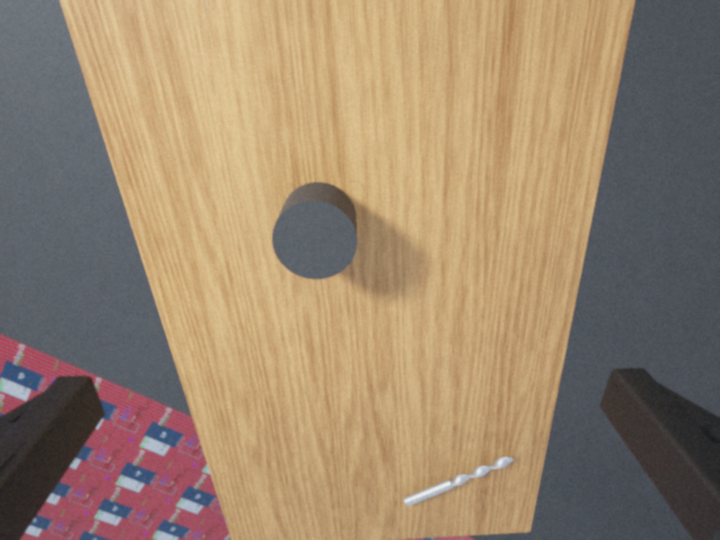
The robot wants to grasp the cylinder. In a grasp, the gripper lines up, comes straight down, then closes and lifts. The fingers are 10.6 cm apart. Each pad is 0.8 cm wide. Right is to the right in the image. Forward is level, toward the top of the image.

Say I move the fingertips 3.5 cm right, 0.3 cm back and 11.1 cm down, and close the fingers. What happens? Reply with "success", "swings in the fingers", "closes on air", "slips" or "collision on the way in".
collision on the way in

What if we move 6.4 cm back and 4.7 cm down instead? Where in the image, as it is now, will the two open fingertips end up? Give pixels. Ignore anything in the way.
(212, 436) and (494, 432)
